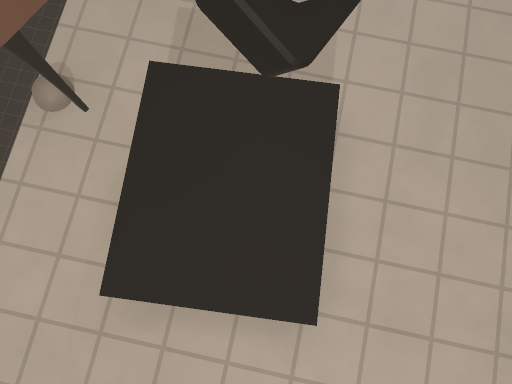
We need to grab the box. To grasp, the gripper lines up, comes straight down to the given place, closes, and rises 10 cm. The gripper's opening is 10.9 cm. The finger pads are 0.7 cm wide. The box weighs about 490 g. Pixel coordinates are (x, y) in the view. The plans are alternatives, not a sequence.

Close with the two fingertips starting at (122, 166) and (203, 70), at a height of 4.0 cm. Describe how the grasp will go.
It slips out as the fingers close.

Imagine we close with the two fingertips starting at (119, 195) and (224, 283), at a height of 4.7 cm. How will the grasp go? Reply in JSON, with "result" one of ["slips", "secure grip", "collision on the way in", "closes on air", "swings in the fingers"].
{"result": "collision on the way in"}

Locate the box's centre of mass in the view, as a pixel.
(229, 193)
